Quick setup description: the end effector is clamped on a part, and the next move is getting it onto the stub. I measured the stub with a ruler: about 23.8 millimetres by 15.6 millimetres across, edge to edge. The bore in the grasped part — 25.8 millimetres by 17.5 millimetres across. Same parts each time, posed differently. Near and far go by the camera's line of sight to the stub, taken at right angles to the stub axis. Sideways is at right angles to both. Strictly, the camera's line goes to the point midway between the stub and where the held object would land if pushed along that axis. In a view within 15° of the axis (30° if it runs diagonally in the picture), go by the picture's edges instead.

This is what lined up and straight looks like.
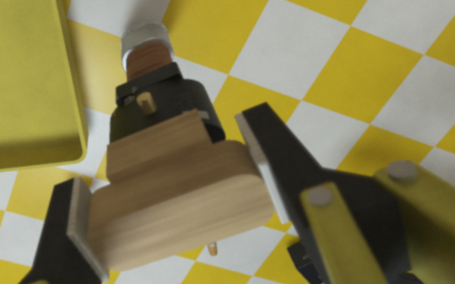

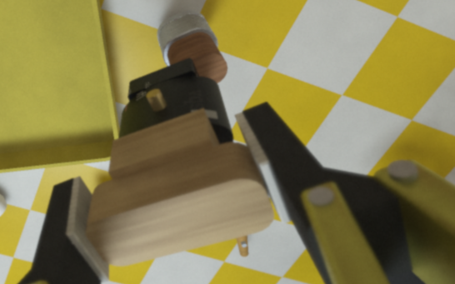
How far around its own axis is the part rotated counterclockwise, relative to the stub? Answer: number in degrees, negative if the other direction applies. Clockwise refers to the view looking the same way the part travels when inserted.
0
